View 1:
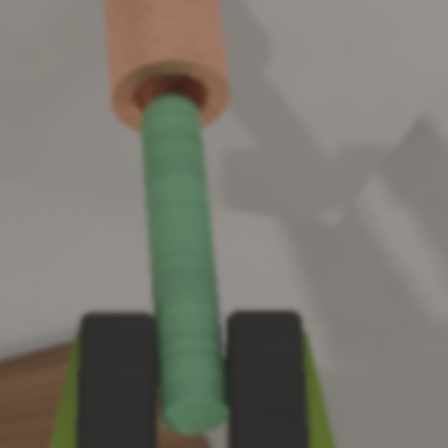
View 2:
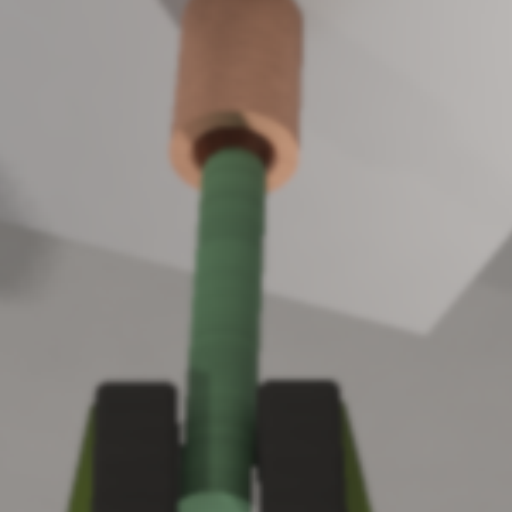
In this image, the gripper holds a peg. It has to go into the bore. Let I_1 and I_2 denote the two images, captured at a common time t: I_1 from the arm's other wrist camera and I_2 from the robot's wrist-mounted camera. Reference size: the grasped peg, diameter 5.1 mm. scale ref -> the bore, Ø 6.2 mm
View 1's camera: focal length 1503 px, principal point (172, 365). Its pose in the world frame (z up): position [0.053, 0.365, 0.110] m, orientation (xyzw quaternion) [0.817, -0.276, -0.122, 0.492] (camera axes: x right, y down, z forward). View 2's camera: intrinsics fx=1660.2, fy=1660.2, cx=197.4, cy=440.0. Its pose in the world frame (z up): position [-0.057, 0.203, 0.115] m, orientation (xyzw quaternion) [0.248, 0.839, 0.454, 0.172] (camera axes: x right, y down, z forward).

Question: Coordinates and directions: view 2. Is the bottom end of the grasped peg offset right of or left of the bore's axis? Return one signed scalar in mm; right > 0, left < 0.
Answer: 0.1
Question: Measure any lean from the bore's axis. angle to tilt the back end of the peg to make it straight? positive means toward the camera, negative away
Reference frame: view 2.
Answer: +2°
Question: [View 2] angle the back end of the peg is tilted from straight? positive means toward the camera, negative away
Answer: -2°
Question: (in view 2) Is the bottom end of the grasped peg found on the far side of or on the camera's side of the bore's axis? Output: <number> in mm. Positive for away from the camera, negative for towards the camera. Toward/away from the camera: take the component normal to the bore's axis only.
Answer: -0.2
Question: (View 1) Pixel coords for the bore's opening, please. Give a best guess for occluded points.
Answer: (170, 99)
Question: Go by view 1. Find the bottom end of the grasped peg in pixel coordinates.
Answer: (169, 102)
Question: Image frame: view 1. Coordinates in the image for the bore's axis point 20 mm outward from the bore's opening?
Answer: (188, 300)
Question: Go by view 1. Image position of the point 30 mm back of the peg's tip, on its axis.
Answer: (194, 410)
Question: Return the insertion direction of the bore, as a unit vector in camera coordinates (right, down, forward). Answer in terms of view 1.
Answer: [-0.07, -0.87, 0.49]
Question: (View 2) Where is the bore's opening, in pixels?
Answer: (233, 156)
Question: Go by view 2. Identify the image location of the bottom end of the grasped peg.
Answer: (235, 156)
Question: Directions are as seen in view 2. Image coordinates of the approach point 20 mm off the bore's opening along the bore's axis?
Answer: (219, 371)
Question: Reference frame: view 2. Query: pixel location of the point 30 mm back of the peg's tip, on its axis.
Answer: (215, 503)
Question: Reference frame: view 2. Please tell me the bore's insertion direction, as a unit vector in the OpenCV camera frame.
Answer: [0.06, -0.85, 0.53]
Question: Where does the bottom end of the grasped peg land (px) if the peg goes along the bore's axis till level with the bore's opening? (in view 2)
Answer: (235, 154)
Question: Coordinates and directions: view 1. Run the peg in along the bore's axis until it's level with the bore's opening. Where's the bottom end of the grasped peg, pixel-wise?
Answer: (169, 100)
